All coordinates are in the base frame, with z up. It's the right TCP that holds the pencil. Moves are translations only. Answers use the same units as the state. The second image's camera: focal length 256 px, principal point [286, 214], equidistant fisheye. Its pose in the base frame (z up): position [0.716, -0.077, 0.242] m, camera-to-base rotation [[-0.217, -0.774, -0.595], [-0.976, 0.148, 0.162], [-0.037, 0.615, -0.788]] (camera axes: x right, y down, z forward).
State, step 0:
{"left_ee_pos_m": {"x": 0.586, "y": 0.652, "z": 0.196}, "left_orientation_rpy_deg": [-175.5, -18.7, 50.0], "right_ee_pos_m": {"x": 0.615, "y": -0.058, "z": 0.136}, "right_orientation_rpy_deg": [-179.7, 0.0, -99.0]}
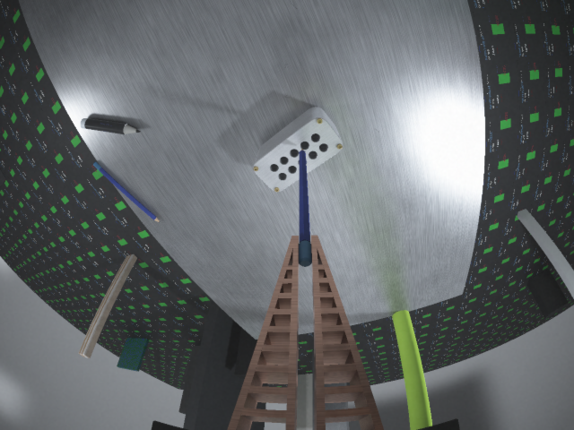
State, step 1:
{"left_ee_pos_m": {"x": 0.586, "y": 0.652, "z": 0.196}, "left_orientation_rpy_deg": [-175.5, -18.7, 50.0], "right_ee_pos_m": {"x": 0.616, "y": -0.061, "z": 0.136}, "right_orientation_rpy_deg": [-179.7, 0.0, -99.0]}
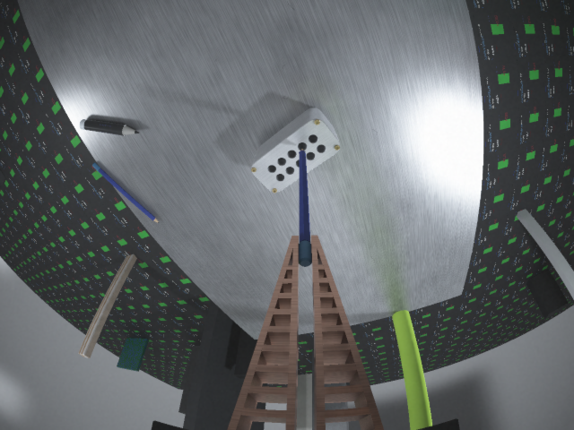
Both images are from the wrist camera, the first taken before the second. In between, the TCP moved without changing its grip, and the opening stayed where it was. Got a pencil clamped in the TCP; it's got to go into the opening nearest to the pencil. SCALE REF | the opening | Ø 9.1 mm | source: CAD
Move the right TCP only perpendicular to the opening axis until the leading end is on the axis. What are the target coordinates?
{"x": 0.616, "y": -0.061, "z": 0.136}
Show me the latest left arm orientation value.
[-175.5, -18.7, 50.0]
